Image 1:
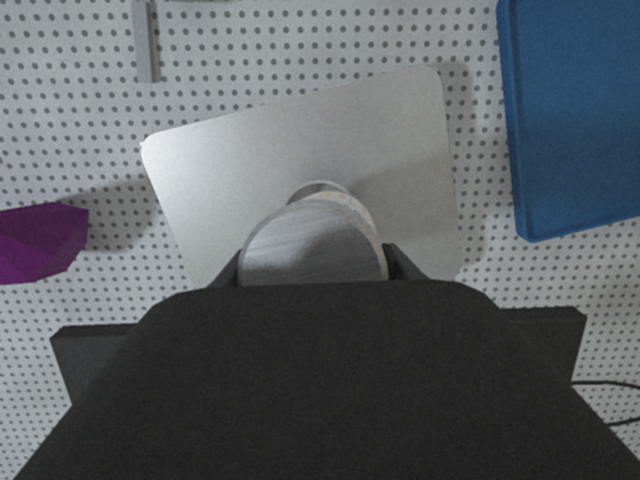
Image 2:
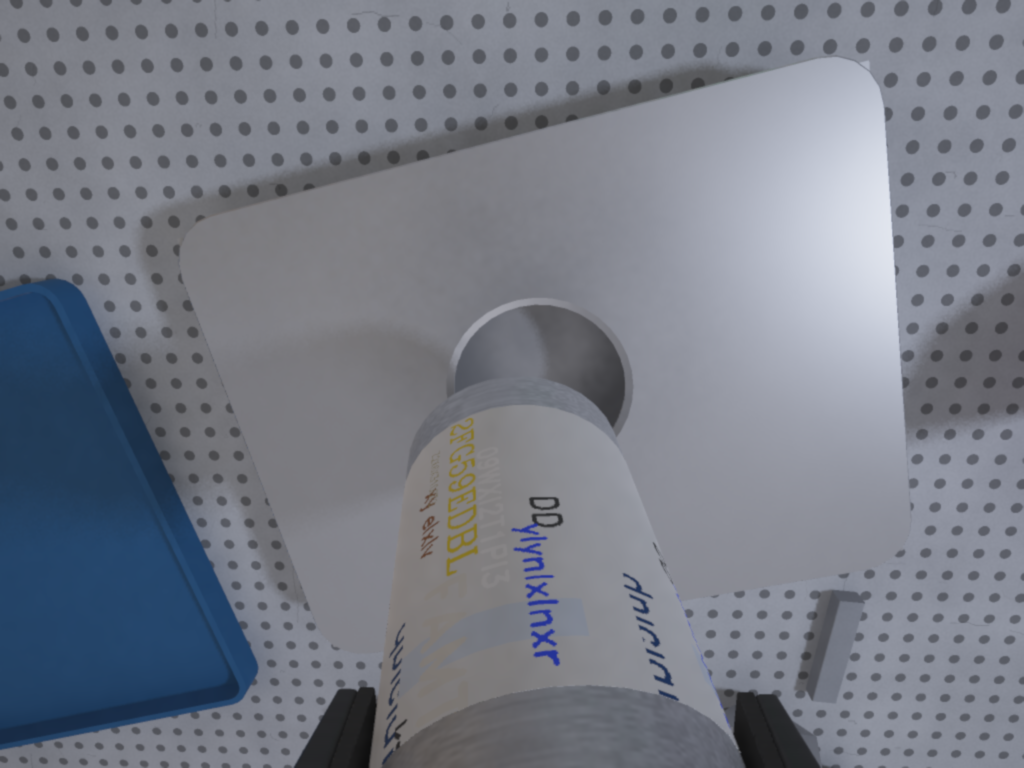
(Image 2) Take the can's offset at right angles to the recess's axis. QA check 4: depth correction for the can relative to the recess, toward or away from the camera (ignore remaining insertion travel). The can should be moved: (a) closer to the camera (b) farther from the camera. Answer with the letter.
a
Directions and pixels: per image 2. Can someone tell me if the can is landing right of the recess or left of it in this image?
It's landing left of it.
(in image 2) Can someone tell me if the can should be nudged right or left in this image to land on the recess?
It should be nudged right.
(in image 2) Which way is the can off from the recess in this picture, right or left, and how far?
Left, 4.9 mm
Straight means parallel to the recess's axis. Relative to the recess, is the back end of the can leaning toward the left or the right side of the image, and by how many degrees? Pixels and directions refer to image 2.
Toward the right side, 7 degrees
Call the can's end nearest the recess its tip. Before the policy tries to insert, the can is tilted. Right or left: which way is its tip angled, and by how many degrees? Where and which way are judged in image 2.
Left, 7 degrees
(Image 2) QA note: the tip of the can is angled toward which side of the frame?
Left
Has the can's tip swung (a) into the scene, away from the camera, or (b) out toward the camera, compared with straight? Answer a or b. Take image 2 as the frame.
b
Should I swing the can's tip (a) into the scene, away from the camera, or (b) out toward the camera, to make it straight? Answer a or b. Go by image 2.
a
